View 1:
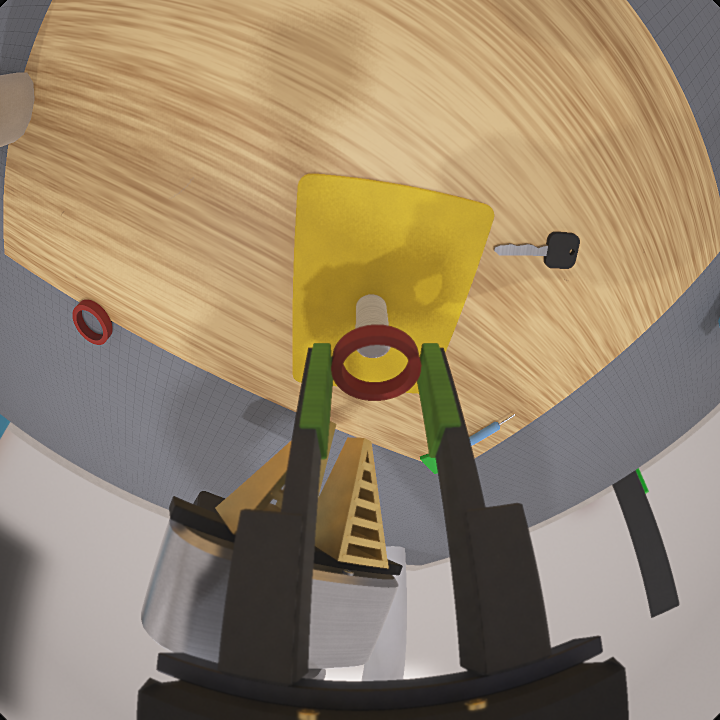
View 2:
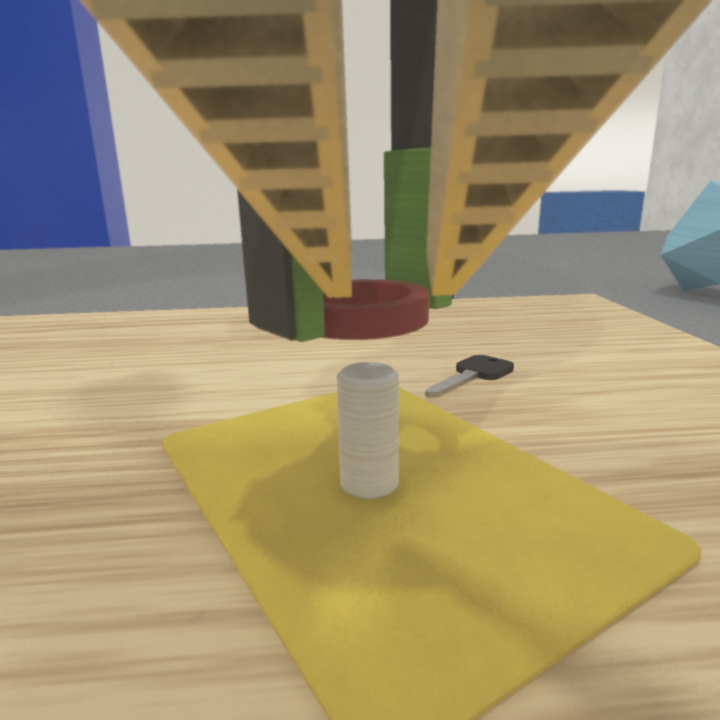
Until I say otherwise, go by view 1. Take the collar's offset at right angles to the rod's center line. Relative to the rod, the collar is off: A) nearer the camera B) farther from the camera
A
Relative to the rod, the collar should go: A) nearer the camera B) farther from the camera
B
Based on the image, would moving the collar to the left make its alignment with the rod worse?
No
